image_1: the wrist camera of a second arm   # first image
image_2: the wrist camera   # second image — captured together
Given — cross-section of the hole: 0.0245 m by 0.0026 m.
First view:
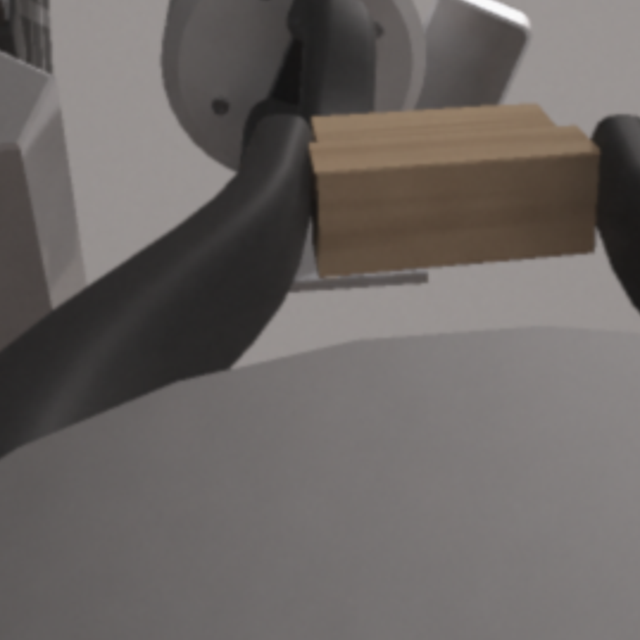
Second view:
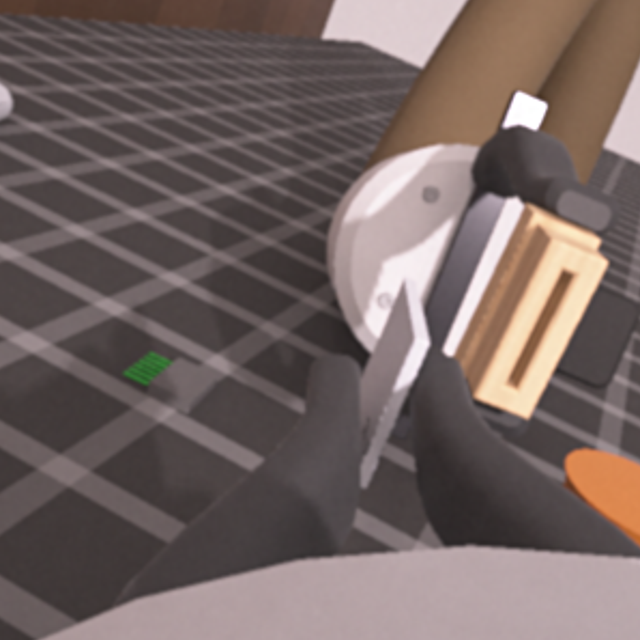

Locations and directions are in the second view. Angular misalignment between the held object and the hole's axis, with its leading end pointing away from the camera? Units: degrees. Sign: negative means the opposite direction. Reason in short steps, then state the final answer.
If it were straight, the held object would be seen about 19° from end-on
It's seen about 19° from end-on
Its rear end leans 19 - 19 = 0°
Answer: 0
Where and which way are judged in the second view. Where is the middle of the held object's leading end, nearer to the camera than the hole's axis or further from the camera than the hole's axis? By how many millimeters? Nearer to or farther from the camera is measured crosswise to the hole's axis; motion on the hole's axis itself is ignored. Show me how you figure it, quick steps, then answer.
Leading end at [383, 340], hole at [539, 332]
Gap along the axis ≈ 10.5 mm
Pushed straight in, it lands at [382, 321]
Its miss has a component of 59.1 px nearer to the camera
Scale that way ≈ 5.12 px/mm
Offset = 59.1 / 5.12 = 11.5 mm
Answer: Nearer, 11.5 mm
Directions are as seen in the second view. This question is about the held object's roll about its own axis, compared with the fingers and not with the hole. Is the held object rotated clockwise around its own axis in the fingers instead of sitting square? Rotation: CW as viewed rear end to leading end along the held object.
Yes
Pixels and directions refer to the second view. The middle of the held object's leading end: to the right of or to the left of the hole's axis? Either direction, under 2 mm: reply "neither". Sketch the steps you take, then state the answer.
Leading end at [383, 340], hole at [539, 332]
Gap along the axis ≈ 10.5 mm
Pushed straight in, it lands at [382, 321]
Its miss has a component of 146.1 px to the left
Scale that way ≈ 5.44 px/mm
Offset = 146.1 / 5.44 = 26.9 mm
Answer: Left
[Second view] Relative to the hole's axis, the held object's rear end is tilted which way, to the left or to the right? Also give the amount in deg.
0 degrees
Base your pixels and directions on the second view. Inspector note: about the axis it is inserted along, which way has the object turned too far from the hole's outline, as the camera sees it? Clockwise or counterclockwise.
counterclockwise
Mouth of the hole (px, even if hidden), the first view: [425, 145]
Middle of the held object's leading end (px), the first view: [356, 283]
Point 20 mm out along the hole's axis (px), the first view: [403, 101]
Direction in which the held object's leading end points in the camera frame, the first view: [0.18, 0.31, -0.93]
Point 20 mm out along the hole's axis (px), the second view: [562, 371]
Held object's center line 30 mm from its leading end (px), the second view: [389, 410]
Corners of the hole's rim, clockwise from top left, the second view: [563, 270], [575, 275], [517, 391], [504, 386]
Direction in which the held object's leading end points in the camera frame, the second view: [0.00, -0.30, 0.96]
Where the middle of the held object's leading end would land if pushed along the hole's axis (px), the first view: [365, 316]
